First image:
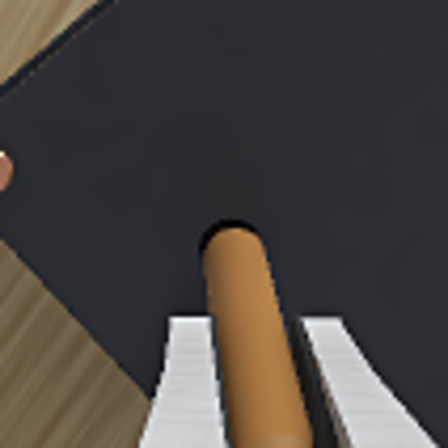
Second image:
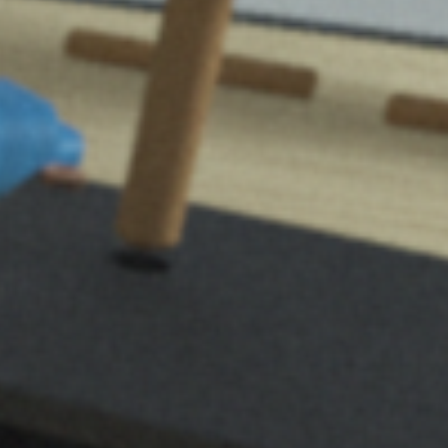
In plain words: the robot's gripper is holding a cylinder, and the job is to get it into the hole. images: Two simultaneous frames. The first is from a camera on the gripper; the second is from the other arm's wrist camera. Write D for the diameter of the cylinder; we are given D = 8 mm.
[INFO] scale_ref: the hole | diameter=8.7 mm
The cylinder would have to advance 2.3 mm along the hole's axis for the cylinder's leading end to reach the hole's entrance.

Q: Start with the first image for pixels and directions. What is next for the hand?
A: It's lined up and straight, so guide it straight in.
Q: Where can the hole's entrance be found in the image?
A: [230, 249]
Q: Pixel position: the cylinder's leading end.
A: [234, 254]
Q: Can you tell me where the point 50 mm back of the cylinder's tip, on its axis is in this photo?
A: [263, 418]
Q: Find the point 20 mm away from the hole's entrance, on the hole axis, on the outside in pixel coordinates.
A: [241, 305]
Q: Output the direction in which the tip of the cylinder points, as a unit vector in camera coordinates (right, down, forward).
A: [0.00, -0.40, 0.92]
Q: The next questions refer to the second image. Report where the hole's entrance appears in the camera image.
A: [137, 261]
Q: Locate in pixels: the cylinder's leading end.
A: [143, 244]
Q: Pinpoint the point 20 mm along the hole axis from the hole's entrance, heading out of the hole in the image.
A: [170, 107]
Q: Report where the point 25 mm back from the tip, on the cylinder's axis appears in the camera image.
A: [188, 47]
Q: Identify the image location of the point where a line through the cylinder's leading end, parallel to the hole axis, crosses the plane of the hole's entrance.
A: [139, 262]
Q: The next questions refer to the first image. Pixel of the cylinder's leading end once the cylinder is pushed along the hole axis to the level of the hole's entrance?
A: [232, 248]
